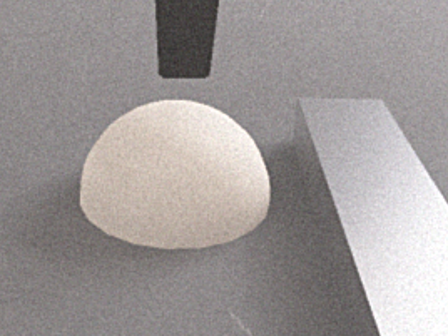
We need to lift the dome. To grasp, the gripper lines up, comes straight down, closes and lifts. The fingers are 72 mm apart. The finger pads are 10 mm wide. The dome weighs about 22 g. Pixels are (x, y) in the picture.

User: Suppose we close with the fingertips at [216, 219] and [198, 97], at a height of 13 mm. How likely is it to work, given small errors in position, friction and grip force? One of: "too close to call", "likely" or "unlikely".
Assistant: too close to call
